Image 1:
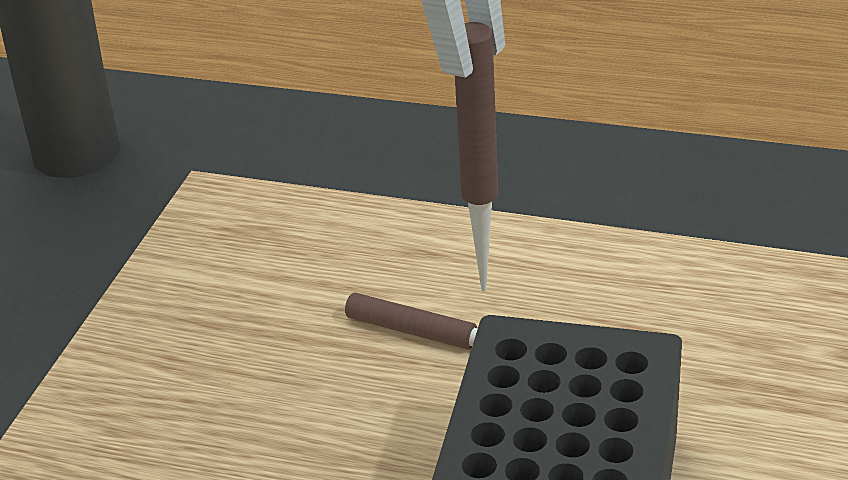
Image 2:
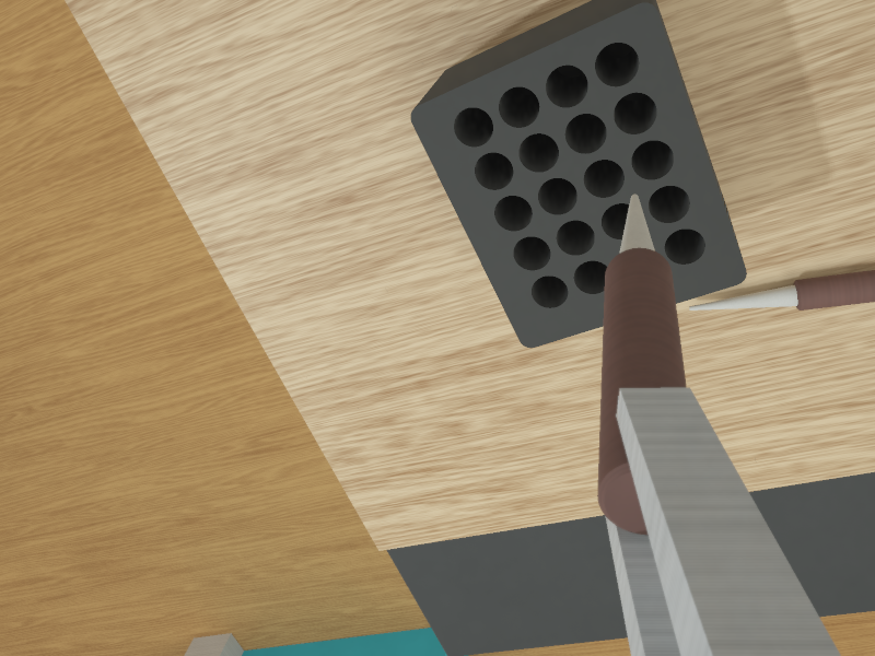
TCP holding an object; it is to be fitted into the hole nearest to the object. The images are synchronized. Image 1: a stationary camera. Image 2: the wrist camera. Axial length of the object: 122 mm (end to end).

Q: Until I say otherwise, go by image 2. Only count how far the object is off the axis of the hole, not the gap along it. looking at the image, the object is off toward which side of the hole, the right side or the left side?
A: the left side
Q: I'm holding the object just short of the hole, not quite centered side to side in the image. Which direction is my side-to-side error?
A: Leftward.
